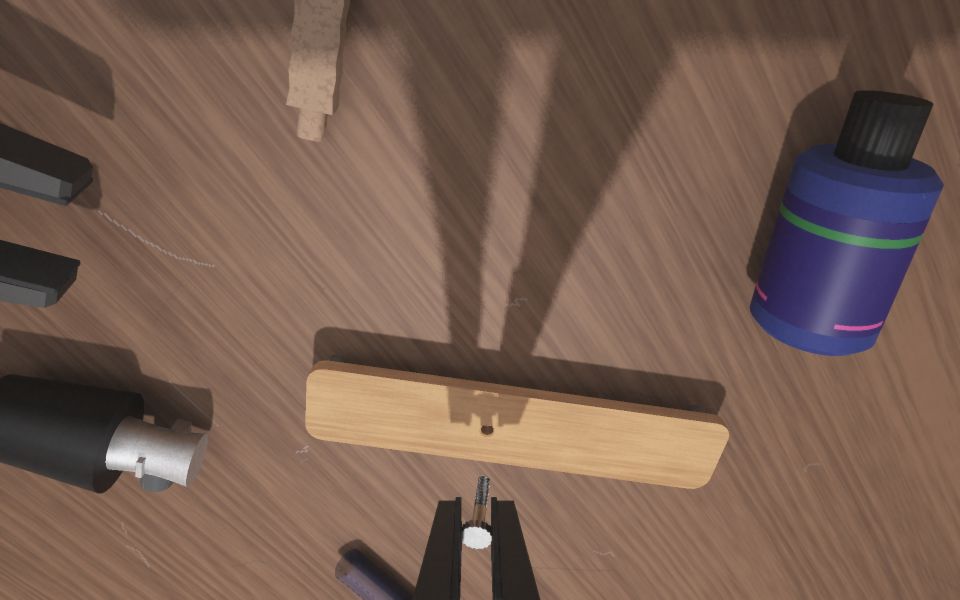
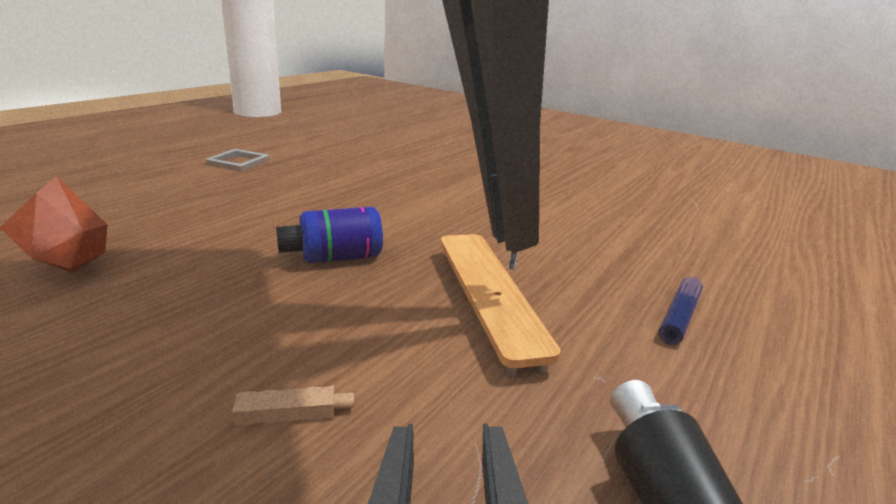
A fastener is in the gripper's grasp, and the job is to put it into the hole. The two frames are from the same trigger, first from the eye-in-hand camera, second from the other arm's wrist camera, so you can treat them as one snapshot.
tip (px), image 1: (484, 479)
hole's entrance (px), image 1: (487, 430)
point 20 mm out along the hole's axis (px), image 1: (486, 489)
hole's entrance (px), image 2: (497, 293)
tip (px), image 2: (511, 268)
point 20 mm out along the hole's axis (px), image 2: (502, 252)
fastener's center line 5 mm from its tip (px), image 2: (513, 258)
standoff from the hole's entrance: 11.9 mm
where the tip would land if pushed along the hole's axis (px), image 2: (508, 291)
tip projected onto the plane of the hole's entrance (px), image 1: (484, 445)
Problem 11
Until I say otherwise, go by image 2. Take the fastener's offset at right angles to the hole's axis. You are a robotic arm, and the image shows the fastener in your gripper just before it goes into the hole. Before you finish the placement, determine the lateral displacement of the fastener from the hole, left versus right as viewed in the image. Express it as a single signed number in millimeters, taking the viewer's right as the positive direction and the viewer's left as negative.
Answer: +4.6 mm
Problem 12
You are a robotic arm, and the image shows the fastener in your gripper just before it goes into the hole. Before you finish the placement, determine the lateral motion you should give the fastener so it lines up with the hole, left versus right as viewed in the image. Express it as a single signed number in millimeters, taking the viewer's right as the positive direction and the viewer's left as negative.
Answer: -4.6 mm
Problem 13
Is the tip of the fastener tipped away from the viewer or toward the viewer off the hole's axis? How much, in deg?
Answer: 4.1 deg away
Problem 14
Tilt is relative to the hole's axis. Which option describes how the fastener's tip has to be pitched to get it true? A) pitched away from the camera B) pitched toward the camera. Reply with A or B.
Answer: B
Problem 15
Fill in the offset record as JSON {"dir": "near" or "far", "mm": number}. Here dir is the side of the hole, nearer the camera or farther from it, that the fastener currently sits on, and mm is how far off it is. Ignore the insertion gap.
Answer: {"dir": "far", "mm": 2.1}
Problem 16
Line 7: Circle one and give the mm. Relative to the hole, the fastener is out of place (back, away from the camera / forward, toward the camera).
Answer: Back, away from the camera, 2.1 mm
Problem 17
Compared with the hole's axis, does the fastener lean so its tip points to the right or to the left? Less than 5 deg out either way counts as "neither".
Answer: neither
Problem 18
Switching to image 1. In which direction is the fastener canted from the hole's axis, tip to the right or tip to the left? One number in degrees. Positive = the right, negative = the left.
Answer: 4.8
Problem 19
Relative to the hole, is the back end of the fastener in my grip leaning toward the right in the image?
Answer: No
